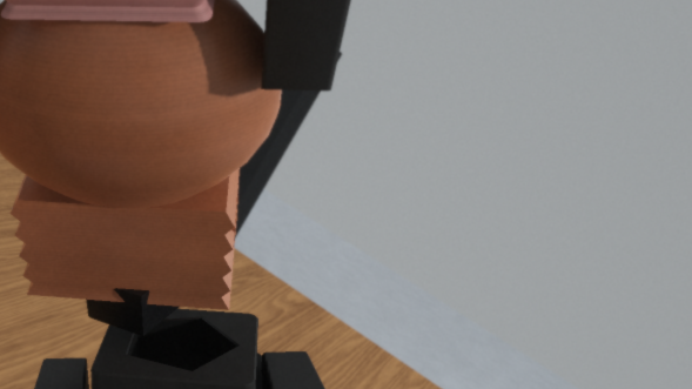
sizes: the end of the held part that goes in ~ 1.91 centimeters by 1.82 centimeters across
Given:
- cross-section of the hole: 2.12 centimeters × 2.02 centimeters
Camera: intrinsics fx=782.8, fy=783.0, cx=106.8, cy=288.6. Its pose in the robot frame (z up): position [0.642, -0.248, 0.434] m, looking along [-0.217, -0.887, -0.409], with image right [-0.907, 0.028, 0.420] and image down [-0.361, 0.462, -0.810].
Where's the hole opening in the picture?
(179, 340)

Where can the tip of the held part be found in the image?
(134, 300)

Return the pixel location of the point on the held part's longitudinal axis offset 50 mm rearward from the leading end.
(120, 74)

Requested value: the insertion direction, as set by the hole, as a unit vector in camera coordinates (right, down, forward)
[0.02, 0.91, 0.42]

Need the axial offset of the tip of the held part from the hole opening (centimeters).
0.57 cm

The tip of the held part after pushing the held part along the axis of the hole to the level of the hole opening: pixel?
(134, 325)

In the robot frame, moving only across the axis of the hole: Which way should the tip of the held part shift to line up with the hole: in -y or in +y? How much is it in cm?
+y, 0.68 cm

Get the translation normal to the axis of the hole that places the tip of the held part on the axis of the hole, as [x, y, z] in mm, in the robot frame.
[-7.2, 6.8, 3.9]

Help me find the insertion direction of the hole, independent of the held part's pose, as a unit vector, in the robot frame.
[-0.44, 0.05, -0.90]

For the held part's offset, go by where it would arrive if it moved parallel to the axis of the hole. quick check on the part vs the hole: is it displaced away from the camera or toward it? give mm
away from the camera, 6.1 mm

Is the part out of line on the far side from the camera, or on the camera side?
On the far side from the camera, 6.1 mm.

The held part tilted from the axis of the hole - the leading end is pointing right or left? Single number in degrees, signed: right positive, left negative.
2

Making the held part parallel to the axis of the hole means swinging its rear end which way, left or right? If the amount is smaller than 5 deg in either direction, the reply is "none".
none

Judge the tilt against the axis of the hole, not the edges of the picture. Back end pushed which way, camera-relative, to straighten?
Away from the camera.
